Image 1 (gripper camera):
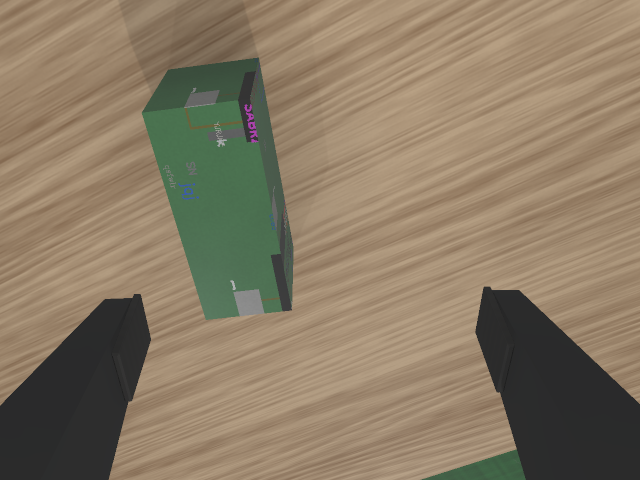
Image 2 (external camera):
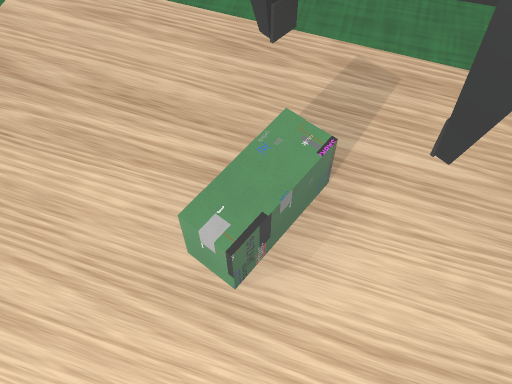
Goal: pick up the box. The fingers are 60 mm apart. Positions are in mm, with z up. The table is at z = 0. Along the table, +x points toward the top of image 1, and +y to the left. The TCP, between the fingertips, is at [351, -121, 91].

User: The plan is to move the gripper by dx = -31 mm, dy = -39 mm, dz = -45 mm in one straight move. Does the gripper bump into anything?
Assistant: No.

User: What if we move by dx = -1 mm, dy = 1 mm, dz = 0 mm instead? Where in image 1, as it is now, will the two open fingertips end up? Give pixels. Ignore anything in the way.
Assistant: [139, 323] and [469, 315]

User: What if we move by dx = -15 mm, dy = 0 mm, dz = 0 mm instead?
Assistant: [159, 376] and [467, 369]
